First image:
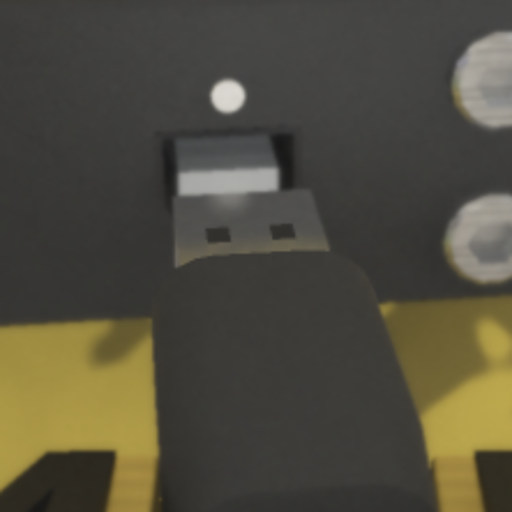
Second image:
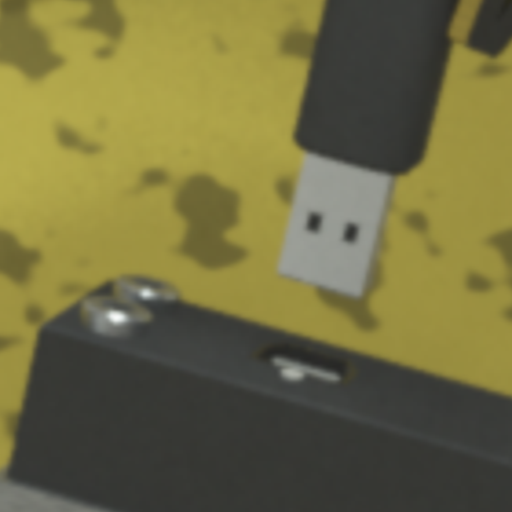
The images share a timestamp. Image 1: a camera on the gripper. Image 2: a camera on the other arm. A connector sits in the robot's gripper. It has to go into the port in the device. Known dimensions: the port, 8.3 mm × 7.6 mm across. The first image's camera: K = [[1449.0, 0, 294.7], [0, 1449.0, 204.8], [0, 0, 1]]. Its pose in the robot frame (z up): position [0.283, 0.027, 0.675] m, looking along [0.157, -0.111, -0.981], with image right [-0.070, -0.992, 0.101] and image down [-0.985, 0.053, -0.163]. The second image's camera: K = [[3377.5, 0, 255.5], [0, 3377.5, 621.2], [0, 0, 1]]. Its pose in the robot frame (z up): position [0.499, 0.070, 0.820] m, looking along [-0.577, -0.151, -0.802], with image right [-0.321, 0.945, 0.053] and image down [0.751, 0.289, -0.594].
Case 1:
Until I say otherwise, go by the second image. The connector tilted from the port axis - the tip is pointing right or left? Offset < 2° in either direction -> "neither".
neither
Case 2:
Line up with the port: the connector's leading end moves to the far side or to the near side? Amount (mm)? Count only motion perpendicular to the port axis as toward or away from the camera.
0.0 mm
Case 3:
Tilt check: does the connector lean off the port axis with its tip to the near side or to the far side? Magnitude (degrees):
0°
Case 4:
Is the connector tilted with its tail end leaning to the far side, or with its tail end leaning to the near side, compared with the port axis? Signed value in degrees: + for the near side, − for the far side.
0
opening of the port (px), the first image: (229, 191)
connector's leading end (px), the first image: (242, 246)
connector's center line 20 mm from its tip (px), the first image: (280, 438)
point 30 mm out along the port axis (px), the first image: (283, 465)
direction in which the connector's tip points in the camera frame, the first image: [-0.12, -0.42, 0.90]
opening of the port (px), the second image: (307, 361)
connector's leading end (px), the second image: (326, 279)
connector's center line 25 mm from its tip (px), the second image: (391, 14)
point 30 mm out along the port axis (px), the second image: (384, 47)
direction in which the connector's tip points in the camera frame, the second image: [-0.22, 0.91, 0.34]
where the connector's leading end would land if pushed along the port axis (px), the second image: (306, 361)
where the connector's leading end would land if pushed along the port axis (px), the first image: (230, 190)
